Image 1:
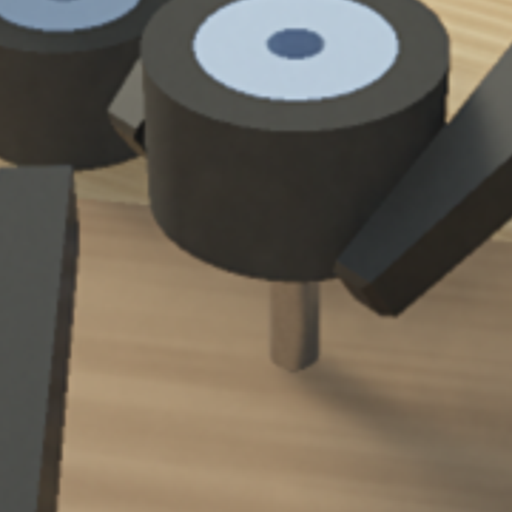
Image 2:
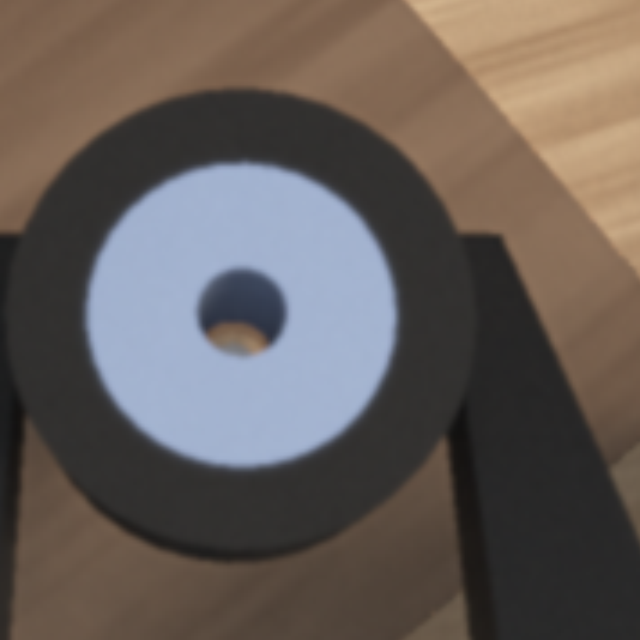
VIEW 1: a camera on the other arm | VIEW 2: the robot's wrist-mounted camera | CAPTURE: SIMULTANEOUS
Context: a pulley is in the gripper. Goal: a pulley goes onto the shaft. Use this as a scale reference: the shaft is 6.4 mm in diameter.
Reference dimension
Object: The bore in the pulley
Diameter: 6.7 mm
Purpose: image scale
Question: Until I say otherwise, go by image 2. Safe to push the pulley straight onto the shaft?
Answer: Yes. It's lined up and straight, so slide it straight on.
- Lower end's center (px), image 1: [295, 195]
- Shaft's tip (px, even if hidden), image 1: [294, 215]
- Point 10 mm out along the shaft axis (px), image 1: [295, 146]
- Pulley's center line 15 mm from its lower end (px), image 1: [295, 88]
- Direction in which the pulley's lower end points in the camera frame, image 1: [0.01, 0.79, 0.61]
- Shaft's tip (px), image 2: [232, 366]
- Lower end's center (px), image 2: [233, 361]
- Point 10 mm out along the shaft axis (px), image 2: [236, 346]
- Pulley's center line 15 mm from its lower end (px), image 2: [239, 327]
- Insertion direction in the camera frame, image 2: [0.00, 0.20, 0.98]
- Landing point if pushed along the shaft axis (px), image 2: [232, 366]
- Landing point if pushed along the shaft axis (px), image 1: [295, 215]
